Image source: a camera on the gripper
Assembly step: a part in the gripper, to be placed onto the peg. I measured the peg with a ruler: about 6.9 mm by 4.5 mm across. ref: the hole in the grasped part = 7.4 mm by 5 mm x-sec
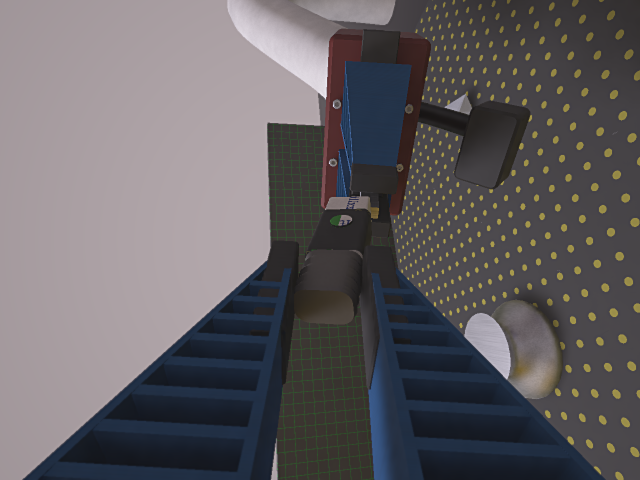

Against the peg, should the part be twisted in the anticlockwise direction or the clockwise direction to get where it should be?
clockwise
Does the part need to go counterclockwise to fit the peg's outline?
No
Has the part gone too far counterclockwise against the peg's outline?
Yes
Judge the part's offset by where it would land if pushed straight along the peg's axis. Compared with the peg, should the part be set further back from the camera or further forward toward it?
Further back
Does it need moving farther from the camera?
Yes.
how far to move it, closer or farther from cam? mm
farther, 0.6 mm
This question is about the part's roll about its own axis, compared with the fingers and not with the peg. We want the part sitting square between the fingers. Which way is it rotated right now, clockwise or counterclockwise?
Right now it's rotated counterclockwise, by 10°.
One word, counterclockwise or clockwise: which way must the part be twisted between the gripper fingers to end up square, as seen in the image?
clockwise
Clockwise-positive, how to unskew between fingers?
+10°
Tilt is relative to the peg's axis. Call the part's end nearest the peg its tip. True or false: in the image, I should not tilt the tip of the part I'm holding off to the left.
False
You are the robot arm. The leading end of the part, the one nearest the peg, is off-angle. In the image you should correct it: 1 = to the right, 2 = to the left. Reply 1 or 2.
2
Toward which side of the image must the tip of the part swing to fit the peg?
Left
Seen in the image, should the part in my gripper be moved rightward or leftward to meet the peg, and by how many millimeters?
Rightward, 6.7 mm
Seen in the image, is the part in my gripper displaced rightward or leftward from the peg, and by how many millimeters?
Leftward, 6.7 mm
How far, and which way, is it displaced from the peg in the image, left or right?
6.7 mm left
